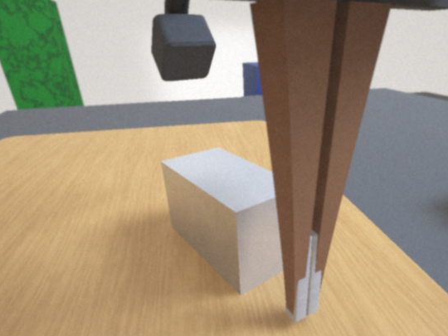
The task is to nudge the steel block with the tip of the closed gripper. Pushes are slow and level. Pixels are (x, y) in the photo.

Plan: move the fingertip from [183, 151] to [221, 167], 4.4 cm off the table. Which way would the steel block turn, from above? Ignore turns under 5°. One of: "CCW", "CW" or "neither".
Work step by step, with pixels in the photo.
In the photo, it goes mostly right.
The center of mass is at [227, 210]. Projected to the push's height, it's at [225, 180].
The push's line passes above the center of mass.
Pushing right, above the center of mass, turns it clockwise.
Answer: CW
